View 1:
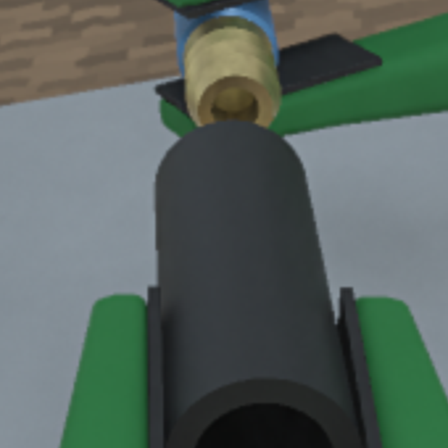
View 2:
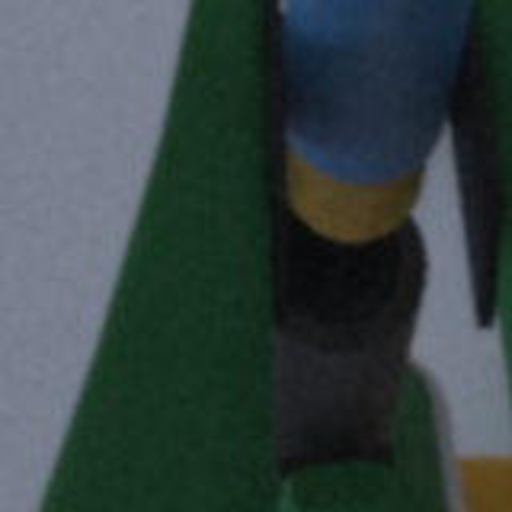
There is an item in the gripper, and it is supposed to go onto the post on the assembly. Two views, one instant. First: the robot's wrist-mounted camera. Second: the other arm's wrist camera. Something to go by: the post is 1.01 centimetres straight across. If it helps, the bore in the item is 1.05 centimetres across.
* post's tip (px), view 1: x=235, y=109
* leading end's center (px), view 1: x=230, y=188
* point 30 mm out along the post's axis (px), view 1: x=254, y=248
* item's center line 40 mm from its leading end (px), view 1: x=259, y=429
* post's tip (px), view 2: x=350, y=189
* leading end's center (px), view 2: x=335, y=259
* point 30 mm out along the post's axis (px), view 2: x=330, y=329
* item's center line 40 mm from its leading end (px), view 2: x=314, y=415
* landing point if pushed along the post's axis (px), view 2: x=348, y=169
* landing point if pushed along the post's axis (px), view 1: x=221, y=110
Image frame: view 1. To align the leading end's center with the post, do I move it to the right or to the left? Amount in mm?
right, 1.5 mm
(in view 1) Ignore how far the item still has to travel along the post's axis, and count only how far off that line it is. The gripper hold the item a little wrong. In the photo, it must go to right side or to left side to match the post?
Right side
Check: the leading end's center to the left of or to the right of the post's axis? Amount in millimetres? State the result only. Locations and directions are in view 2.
left, 0.4 mm
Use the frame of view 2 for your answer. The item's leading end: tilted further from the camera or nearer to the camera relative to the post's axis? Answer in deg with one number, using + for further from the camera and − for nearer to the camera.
0
